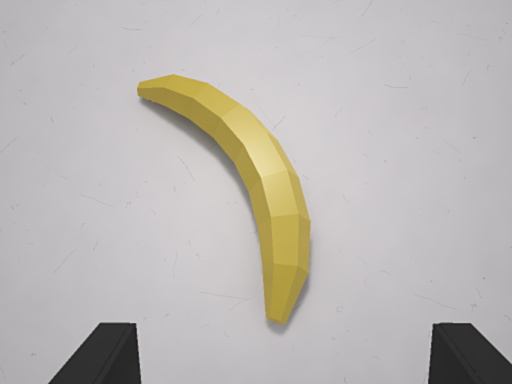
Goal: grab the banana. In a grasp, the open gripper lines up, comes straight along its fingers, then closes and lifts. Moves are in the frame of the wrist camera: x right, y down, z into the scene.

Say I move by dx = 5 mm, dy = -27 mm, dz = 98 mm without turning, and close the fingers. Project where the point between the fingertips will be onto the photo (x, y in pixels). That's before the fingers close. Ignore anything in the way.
[280, 227]

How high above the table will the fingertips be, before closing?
23 mm

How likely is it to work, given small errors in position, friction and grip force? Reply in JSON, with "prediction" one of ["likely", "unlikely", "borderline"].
{"prediction": "borderline"}
